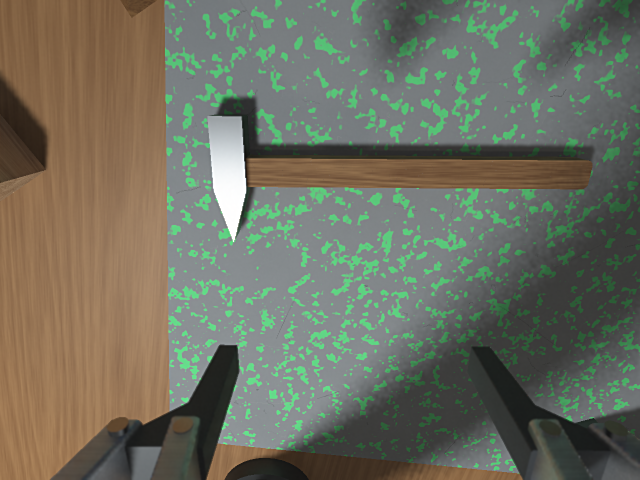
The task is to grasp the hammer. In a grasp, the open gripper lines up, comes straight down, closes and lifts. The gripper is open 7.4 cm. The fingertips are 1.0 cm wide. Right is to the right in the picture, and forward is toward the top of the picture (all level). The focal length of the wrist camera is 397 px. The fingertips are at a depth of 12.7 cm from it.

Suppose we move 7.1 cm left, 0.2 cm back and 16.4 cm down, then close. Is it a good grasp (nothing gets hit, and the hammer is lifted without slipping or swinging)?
Yes.
